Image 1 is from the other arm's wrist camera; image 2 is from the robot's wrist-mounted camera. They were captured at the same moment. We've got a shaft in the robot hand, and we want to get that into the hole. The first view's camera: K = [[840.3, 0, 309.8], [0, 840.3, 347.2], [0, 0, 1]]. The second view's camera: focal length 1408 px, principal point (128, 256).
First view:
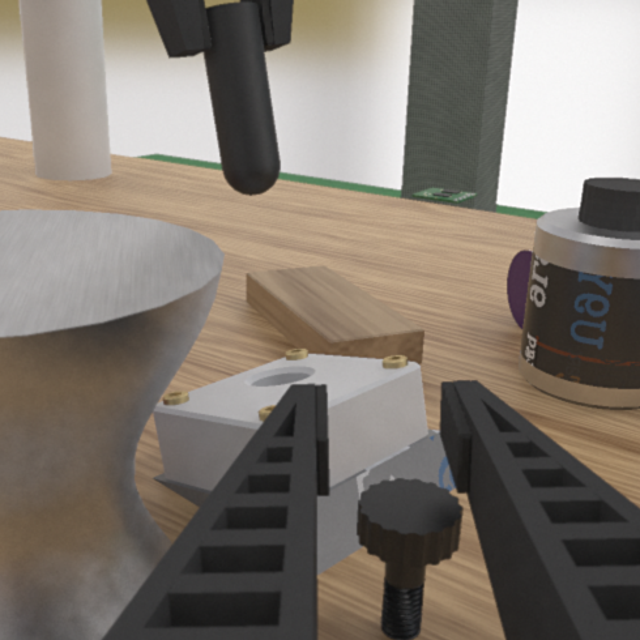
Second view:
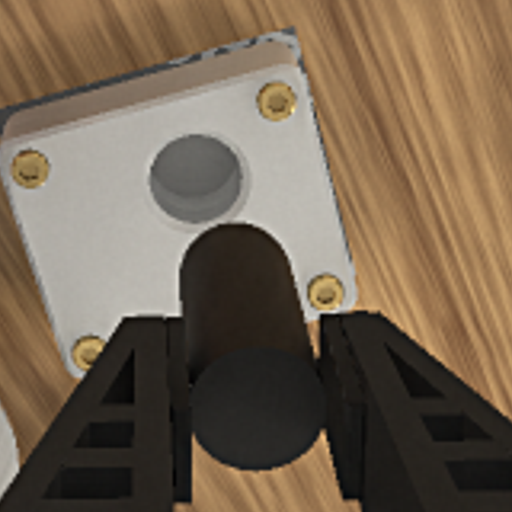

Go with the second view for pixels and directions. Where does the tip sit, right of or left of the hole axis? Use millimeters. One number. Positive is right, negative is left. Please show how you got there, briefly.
Tip at (231, 258), hole at (196, 182)
Gap along the axis ≈ 47.2 mm
Pushed straight in, it lands at (214, 158)
Its miss has a component of 21.9 px right
Scale that way ≈ 5.87 px/mm
Offset = 21.9 / 5.87 = 3.7 mm
Answer: 3.7
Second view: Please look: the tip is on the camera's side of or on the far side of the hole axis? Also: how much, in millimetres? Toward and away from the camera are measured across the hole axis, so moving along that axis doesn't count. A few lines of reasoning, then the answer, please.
The second view: tip at (231, 258), hole at (196, 182)
The first view: tip at (255, 194), hole at (280, 376)
Let g be the gap along the axis, d the offset away from the second view's camera, and s the offset to the right in the second view
s ≈ 3.7 mm
In the second view it looks 11.1 mm out along the axis: 0.31 g + 0.95 d - 0.02 s = 11.1
In the first view it looks 47.1 mm out along the axis: 0.97 g - 0.2 d + 0.13 s = 47.1
Solving: g = 47.3 mm, d = -3.7 mm
Answer: 3.7 mm to the camera's side
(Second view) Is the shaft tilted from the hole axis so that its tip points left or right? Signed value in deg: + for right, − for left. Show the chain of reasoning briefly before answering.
Tip at (231, 258)
30 mm back along its center line: (247, 349)
If it were straight, that would be at (247, 349)
The difference has a component of 0.0 px right
At about 8.43 px/mm, that's 0.0 / 8.43 = 0.0 mm
Its tail end leans asin(0.0 / 30) = 0° that way
Answer: 0
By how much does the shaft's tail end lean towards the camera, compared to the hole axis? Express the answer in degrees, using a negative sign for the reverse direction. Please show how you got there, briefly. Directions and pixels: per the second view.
Tip at (231, 258)
30 mm back along its center line: (247, 349)
If it were straight, that would be at (247, 349)
The difference has a component of 0.0 px towards the camera
At about 7.62 px/mm, that's 0.0 / 7.62 = 0.0 mm
Its tail end leans asin(0.0 / 30) = 0° that way
Answer: 0
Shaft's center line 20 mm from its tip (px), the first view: (243, 115)
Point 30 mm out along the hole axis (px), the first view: (262, 263)
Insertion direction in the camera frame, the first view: [0.14, 0.97, 0.21]
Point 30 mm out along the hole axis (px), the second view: (203, 243)
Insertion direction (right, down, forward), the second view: [0.01, -0.36, 0.93]
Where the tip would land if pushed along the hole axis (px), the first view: (282, 370)
